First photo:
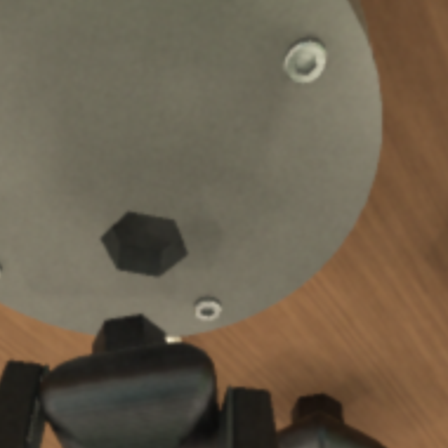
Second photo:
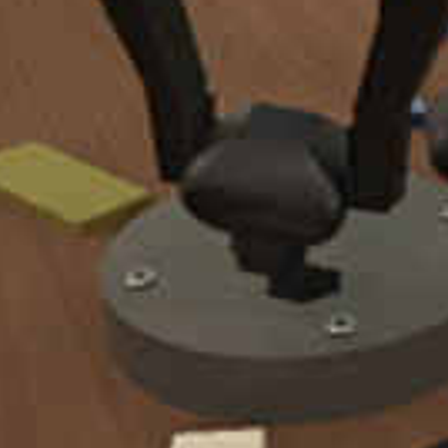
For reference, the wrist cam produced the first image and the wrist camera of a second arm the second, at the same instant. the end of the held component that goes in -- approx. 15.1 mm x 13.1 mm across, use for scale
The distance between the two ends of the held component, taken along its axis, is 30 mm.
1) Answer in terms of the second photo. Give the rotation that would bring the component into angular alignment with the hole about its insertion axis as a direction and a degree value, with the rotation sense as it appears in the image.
clockwise 18.2 deg

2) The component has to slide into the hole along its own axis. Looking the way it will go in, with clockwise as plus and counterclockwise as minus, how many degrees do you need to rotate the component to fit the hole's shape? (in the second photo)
+18.2°

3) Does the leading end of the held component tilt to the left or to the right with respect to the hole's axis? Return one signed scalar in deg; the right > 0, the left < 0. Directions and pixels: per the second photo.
-9.1

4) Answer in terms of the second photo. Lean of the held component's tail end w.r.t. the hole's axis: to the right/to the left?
right

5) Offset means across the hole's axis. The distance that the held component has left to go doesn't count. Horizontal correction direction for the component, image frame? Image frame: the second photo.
right

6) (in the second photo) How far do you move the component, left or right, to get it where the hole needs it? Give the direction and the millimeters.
7 mm right

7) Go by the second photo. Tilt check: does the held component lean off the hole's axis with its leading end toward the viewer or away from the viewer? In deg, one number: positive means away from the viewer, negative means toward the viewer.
5.0

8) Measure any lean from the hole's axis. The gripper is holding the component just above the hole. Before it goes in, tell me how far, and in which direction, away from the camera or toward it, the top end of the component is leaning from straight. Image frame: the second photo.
5.0 degrees, toward the camera

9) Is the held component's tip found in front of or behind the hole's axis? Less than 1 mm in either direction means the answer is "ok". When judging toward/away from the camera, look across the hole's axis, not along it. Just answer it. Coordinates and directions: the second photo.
in front

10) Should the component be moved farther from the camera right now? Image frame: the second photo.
Yes
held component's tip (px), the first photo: (128, 336)
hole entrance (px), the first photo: (144, 246)
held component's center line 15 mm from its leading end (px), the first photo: (134, 399)
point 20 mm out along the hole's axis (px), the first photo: (134, 325)
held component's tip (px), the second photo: (267, 258)
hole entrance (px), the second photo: (304, 283)
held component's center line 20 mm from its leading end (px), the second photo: (277, 170)
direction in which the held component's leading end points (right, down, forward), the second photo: [-0.18, 0.89, 0.43]
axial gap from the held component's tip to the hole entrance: 12 mm
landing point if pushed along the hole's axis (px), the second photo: (271, 312)
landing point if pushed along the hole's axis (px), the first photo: (134, 291)
